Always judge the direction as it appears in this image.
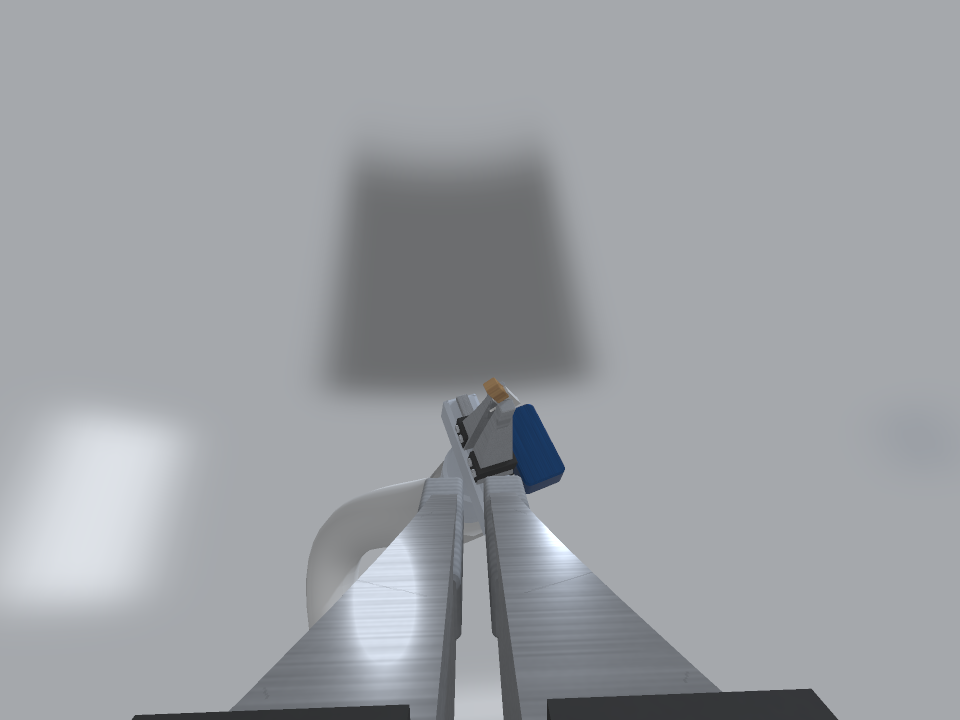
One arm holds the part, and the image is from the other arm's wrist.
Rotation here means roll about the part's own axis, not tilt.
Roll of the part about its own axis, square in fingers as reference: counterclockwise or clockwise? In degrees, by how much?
counterclockwise, 4 degrees
